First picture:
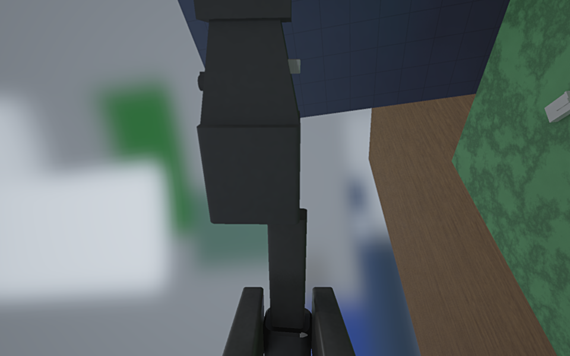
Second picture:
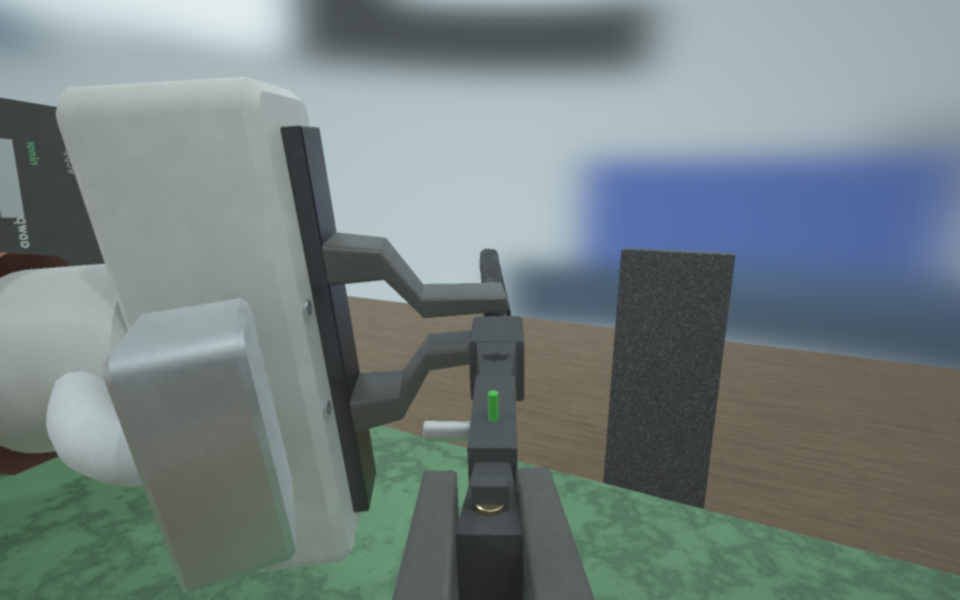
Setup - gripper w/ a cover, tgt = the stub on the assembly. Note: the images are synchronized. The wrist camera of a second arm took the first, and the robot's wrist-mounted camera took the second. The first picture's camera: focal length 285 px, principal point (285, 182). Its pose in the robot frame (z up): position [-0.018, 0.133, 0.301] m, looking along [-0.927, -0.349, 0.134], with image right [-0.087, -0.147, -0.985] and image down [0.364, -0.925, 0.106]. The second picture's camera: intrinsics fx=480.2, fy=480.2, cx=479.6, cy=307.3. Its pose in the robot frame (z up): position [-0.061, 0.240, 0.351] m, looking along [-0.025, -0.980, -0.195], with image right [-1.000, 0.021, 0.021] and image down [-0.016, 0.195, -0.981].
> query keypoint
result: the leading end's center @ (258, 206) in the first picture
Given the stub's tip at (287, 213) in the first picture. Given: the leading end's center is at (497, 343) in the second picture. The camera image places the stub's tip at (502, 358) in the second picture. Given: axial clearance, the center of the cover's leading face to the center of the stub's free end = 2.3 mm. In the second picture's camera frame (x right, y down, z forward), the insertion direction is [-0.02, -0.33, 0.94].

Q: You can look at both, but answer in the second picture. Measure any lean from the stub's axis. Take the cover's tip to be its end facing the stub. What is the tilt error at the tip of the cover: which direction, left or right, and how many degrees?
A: Right, 3.8°
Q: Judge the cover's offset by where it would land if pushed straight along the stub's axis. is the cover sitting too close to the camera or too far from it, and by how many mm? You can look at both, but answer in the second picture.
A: too close to the camera, 5.9 mm
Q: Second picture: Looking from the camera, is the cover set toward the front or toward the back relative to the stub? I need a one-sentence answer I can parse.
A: It is set toward the front.
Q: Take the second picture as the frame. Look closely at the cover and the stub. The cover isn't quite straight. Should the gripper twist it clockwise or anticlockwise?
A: clockwise
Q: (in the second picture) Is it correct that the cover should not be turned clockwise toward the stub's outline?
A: No
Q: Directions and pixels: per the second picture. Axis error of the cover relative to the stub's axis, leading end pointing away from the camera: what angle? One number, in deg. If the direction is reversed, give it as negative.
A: 0.7
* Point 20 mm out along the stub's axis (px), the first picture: (287, 116)
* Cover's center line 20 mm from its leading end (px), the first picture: (252, 105)
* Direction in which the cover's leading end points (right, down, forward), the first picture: [0.01, 0.90, 0.43]
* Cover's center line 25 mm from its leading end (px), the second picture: (496, 385)
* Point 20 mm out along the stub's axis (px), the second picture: (507, 392)
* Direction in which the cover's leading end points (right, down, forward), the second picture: [0.05, -0.33, 0.94]
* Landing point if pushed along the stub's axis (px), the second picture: (497, 339)
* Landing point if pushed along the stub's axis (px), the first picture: (259, 216)
